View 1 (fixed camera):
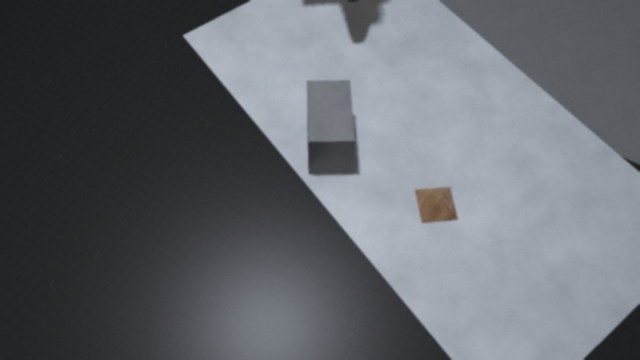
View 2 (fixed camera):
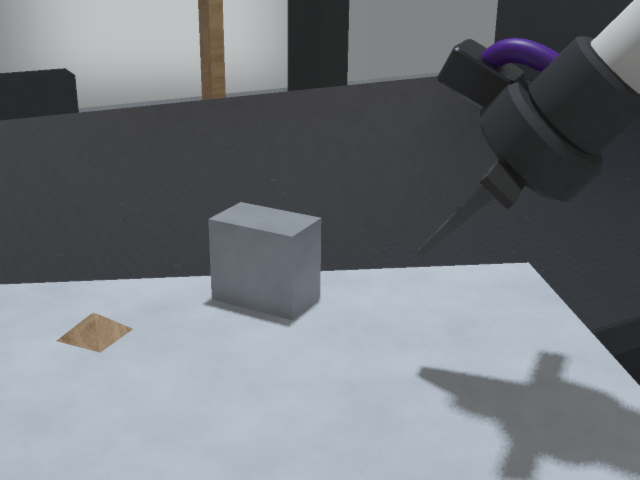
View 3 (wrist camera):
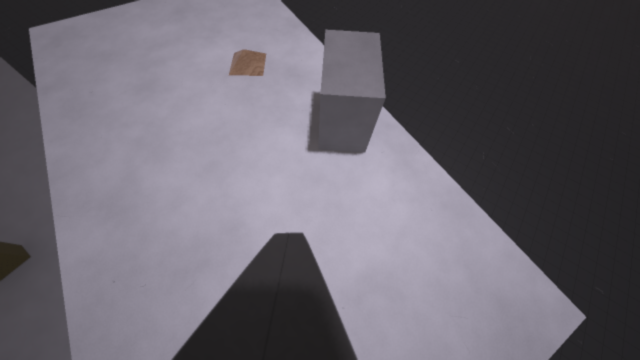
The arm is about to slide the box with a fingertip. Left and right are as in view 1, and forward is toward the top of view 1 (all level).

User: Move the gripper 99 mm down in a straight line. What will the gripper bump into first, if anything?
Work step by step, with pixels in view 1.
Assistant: Path of the gripper's tip: (352, 1) to (346, 62)
Height above the table: 76 mm to -23 mm
After 76 mm, a finger hits the table at (351, 48).
Answer: The table
